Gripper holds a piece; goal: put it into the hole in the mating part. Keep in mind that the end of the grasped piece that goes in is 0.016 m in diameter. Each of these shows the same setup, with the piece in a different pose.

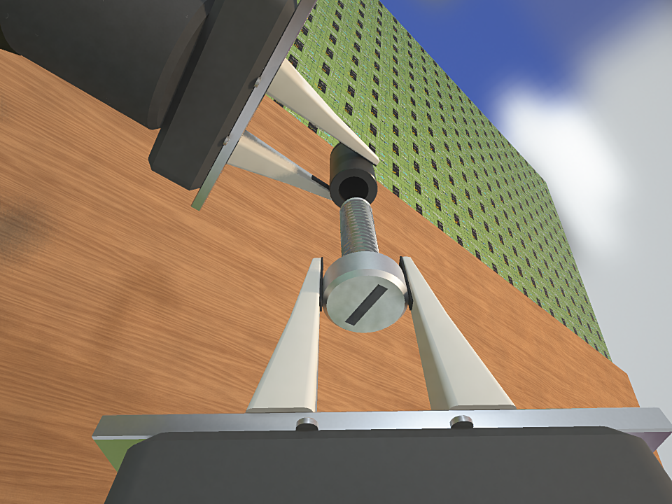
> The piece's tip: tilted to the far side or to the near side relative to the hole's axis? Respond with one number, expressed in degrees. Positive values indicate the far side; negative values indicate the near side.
0
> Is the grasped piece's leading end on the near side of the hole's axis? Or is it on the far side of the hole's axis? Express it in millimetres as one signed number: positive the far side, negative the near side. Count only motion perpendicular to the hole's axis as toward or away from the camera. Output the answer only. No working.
0.0
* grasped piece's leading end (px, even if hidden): (355,210)

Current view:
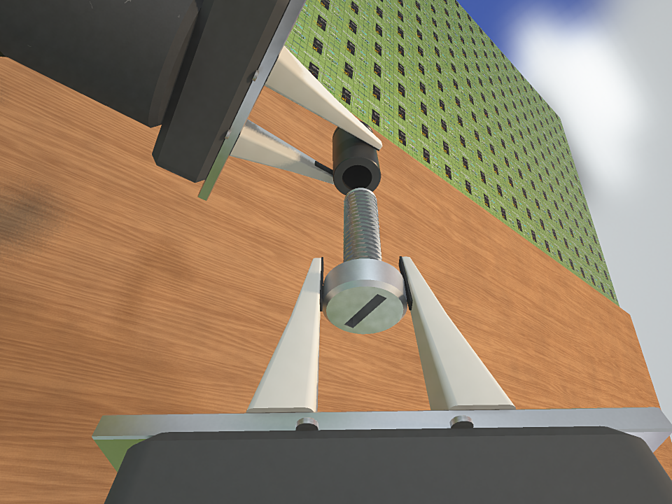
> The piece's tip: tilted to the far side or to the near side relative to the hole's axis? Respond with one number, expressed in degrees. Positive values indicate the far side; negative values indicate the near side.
1
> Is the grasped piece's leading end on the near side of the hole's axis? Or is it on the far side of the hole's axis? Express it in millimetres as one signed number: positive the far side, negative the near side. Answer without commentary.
-4.7
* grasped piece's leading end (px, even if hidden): (360,200)

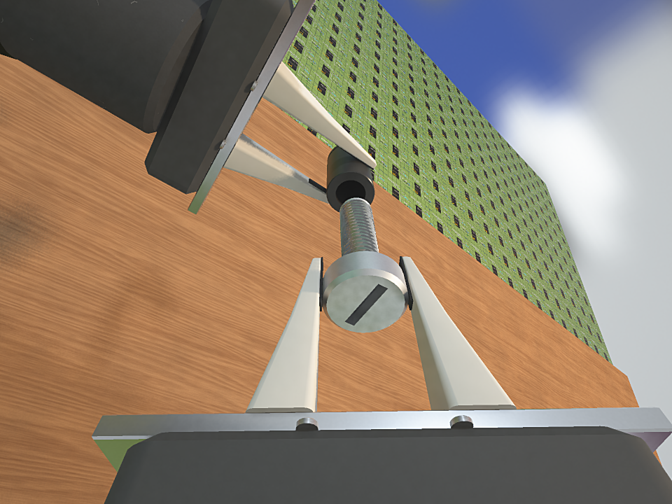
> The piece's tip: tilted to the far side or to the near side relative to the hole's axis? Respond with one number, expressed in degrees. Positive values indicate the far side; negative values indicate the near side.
0
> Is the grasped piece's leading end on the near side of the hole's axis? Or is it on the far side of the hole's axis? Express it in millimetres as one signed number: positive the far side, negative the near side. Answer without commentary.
-0.9
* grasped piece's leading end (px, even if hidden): (355,211)

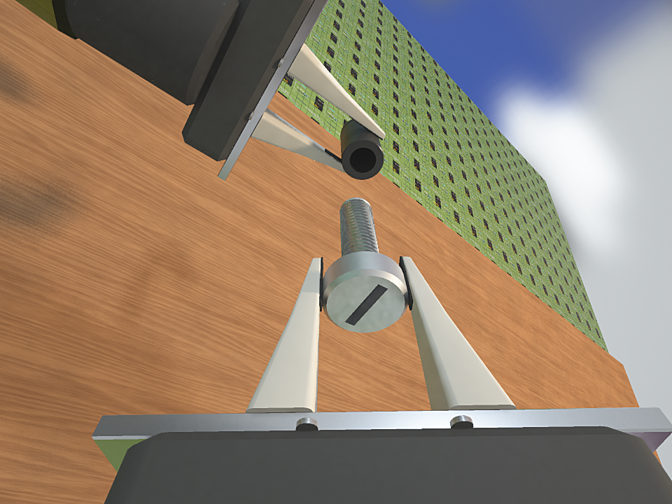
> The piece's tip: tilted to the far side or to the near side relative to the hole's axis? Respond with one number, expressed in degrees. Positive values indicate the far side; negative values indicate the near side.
0
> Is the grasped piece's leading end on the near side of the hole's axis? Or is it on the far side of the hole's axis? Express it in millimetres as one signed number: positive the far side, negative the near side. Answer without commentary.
1.4
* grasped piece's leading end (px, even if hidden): (355,210)

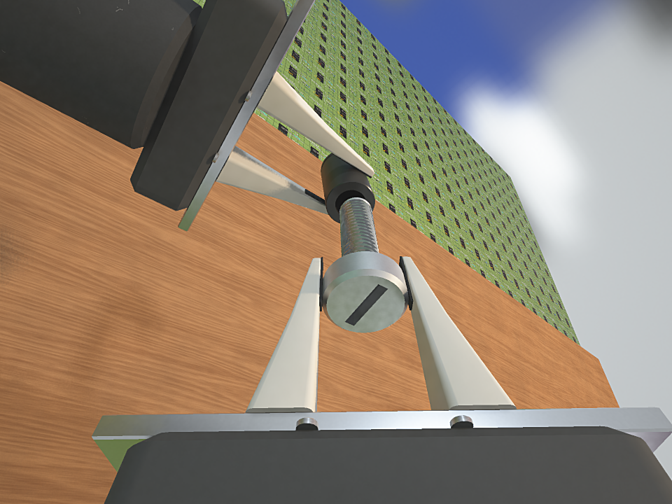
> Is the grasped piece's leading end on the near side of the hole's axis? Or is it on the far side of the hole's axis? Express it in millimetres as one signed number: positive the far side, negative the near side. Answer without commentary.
-2.6
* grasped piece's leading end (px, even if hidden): (355,210)

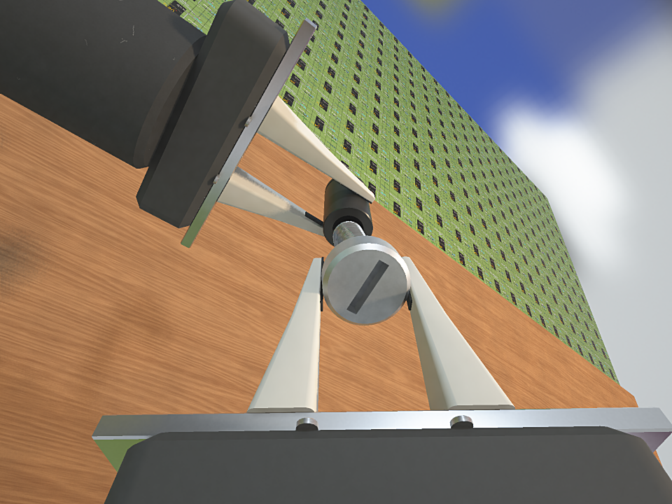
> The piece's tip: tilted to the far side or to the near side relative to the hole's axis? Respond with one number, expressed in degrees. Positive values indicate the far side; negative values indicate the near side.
16
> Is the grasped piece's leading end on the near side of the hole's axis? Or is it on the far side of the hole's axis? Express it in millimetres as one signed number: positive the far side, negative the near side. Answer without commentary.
-0.1
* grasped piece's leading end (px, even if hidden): (348,235)

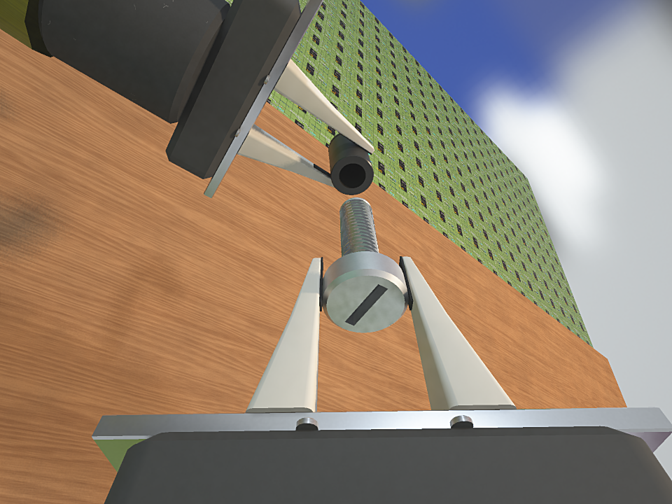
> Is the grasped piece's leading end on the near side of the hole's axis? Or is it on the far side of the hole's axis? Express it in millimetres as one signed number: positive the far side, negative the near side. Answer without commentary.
-4.3
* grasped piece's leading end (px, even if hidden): (355,210)

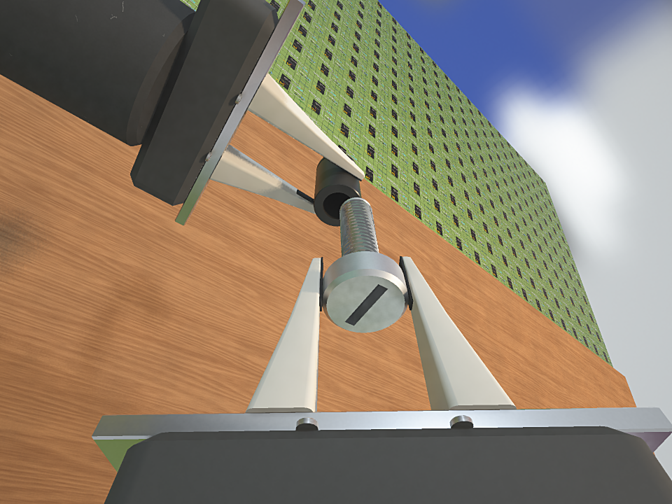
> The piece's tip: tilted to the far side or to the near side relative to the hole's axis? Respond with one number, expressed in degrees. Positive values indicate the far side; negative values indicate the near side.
0
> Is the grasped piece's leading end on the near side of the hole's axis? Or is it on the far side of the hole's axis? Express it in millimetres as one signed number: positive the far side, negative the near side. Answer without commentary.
-5.3
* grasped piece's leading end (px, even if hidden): (355,210)
